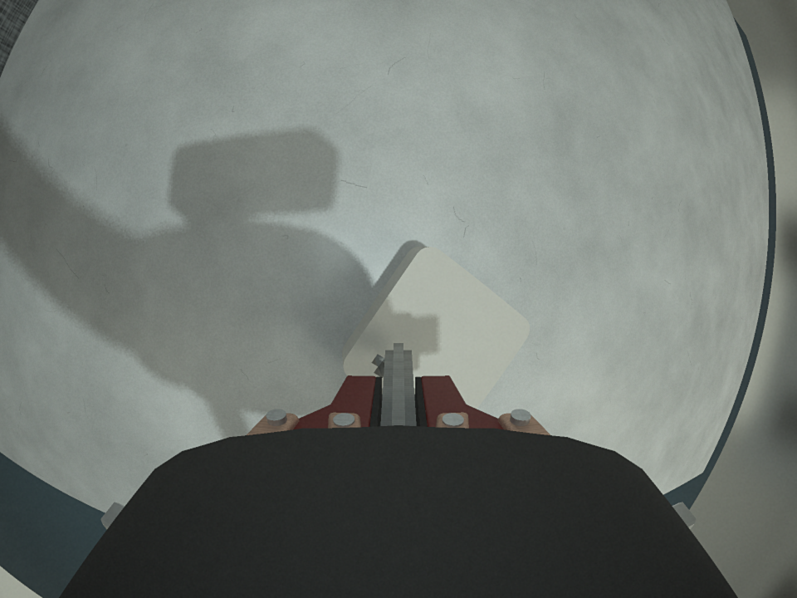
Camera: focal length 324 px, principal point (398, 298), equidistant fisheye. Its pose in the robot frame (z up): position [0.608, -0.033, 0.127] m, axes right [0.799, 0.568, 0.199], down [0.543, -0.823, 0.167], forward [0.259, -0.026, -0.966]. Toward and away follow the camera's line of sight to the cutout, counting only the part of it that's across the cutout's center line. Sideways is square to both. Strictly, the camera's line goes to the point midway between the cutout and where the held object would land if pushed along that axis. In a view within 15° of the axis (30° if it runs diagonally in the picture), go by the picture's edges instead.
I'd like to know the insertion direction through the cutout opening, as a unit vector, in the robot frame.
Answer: [0.00, 0.00, -1.00]
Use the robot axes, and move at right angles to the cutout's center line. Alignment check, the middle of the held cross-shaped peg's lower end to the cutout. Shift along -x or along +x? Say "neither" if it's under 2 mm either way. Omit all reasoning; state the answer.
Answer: neither
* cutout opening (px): (385, 364)
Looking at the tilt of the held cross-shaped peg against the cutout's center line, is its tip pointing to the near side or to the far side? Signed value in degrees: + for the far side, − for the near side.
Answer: -8
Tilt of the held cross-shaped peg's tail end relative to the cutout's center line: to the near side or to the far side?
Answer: far side
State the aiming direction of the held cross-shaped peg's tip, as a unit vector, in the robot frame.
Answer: [0.02, 0.31, -0.95]
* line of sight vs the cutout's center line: 23°
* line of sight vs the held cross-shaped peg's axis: 34°
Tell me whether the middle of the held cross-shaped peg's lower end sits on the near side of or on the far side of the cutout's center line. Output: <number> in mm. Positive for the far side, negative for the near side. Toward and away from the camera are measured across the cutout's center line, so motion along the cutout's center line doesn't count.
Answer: -3.9
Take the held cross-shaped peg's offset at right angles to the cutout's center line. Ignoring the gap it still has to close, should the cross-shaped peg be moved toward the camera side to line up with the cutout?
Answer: No
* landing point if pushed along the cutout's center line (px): (395, 348)
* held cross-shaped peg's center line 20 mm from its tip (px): (398, 388)
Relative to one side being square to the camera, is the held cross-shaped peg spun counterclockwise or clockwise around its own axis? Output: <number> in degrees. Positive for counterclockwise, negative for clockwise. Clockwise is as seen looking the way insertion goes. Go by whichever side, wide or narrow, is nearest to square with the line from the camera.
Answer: 0
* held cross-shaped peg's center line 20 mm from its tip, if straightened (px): (411, 374)
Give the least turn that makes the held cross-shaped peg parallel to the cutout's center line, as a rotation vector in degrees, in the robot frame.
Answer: [-18, 1, 0]
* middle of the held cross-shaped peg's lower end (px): (398, 353)
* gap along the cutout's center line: 5.1 mm
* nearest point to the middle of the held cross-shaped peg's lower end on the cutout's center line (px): (387, 369)
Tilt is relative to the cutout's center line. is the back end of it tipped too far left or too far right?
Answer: left
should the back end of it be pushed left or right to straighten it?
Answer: right
